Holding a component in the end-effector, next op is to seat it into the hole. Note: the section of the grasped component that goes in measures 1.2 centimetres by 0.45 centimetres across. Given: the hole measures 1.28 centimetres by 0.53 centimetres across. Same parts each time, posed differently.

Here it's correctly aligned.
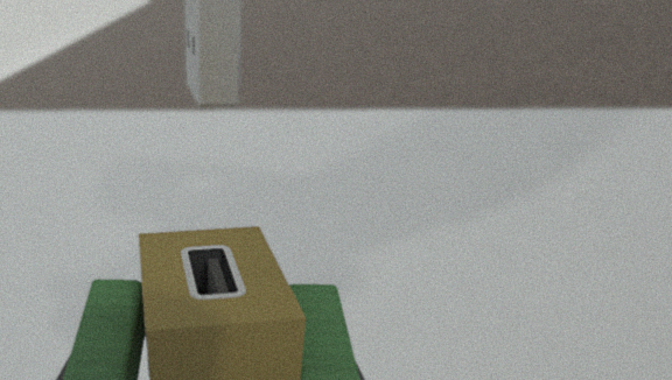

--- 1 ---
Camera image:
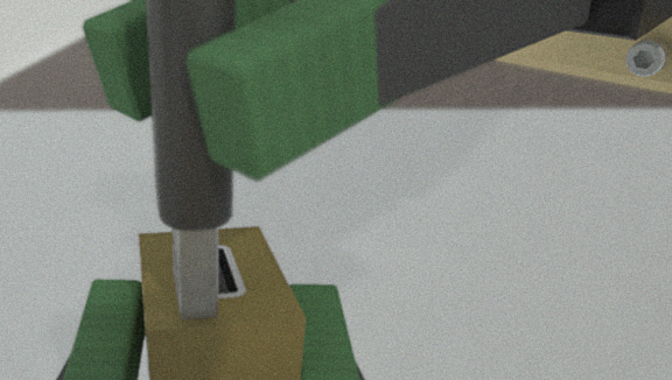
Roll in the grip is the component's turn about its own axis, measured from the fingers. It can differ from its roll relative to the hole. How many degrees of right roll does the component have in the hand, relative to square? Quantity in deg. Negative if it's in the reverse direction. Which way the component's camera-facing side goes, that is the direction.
-27.3

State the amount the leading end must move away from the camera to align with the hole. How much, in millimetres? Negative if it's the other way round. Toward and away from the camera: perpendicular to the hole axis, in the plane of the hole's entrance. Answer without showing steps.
6.4

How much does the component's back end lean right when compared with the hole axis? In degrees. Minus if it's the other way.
0.0

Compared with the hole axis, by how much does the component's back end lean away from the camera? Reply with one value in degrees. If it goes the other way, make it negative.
0.0
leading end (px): [194, 294]

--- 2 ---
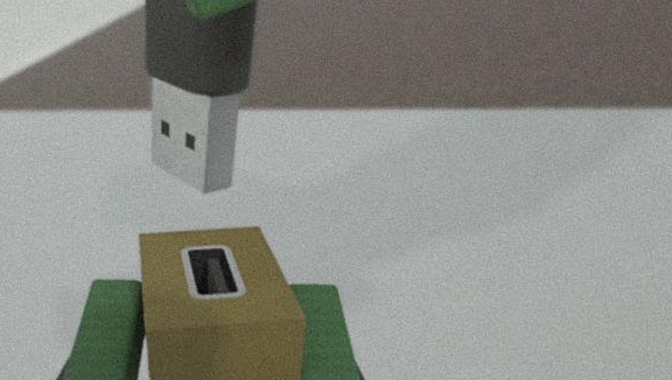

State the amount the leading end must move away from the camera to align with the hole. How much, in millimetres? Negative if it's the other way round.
-3.3

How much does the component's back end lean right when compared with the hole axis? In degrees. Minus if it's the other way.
4.0

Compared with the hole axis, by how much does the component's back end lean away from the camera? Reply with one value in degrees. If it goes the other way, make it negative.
-2.4
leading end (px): [189, 175]

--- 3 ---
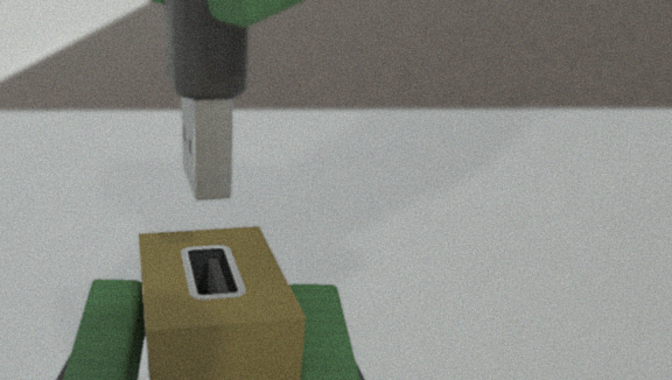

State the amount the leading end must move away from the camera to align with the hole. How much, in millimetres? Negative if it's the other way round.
-1.4

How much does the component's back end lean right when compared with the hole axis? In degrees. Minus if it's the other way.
0.0

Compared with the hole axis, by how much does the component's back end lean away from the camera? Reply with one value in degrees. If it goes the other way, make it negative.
0.0
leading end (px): [205, 182]

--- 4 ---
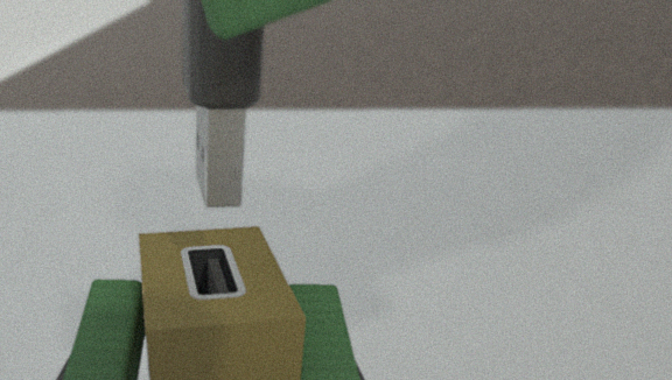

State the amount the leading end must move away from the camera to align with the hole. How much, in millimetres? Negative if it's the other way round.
-1.7

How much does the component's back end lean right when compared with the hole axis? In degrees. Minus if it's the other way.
1.2

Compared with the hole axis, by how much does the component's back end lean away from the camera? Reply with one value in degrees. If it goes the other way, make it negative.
0.4
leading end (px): [217, 190]

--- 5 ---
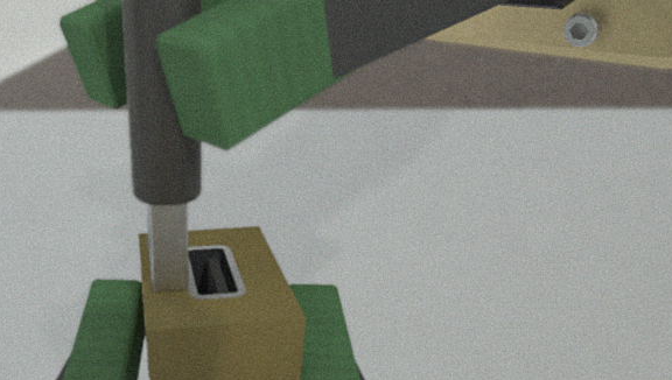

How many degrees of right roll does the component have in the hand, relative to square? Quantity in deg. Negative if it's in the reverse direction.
-29.0

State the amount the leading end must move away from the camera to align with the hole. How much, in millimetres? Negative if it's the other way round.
0.2

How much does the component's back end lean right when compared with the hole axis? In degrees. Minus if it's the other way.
0.8

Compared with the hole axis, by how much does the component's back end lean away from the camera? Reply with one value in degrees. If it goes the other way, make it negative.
1.2
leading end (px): [167, 270]

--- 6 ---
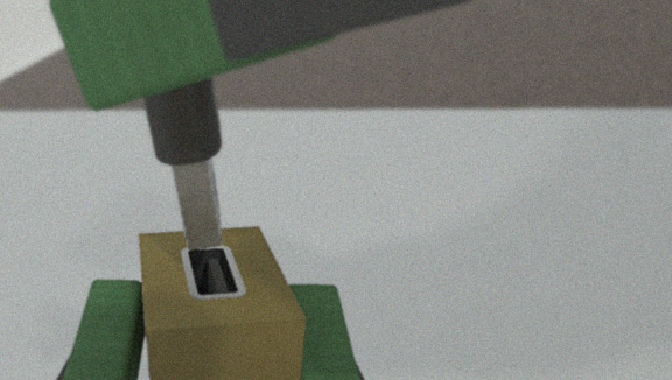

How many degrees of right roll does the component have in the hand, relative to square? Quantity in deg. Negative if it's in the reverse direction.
20.5

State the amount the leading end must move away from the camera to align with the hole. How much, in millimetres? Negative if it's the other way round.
-3.3

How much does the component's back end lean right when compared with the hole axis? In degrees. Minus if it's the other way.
-8.7

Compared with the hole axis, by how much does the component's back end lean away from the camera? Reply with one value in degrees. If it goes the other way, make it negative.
-3.3
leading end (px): [204, 227]

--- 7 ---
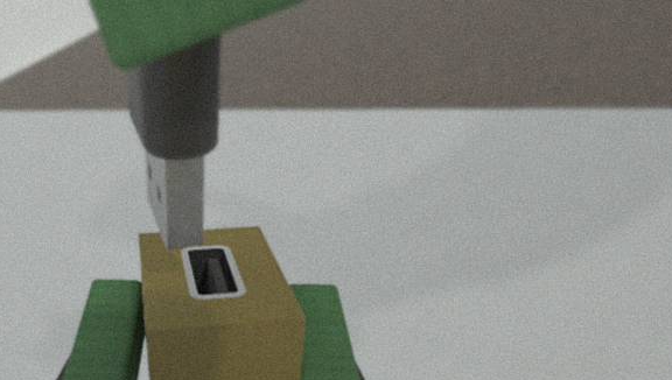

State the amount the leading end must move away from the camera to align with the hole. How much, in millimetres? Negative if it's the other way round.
2.6

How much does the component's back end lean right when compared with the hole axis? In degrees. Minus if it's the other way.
1.1

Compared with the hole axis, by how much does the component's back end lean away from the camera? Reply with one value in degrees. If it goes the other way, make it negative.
-8.9
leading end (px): [174, 221]
